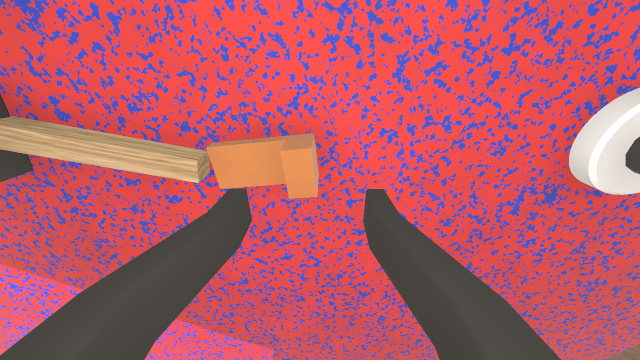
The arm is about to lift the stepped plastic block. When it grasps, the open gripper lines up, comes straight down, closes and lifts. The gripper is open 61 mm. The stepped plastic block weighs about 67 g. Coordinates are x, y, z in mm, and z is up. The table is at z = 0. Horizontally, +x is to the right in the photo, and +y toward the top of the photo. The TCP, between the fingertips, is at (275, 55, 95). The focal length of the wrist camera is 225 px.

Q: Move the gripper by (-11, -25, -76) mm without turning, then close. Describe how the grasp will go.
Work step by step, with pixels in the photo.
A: Open fingertips: (267, 181) and (336, 181)
Their height above the table: 19 mm
Way in: clear.
The fingers overlap it by 21 mm from their tips.
Width at the pads: 23 mm
Once gripped, the pads press on it head-on.
Weight: about 67 g
Center of mass: (277, 163), 27 mm horizontally from the middle of where it's gripped
The pads can hold that.
Answer: It's held firmly, and lifts cleanly.

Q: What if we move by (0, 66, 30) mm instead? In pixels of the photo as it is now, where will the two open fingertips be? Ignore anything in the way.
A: (182, 70) and (403, 68)

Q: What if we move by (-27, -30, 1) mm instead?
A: (211, 248) and (314, 249)

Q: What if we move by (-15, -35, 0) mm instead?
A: (232, 254) and (333, 255)

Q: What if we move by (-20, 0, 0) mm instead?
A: (212, 205) and (326, 206)

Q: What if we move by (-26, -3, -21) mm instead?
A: (219, 190) and (317, 191)

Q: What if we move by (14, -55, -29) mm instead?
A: (289, 245) and (370, 245)

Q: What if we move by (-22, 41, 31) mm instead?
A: (137, 154) and (321, 154)
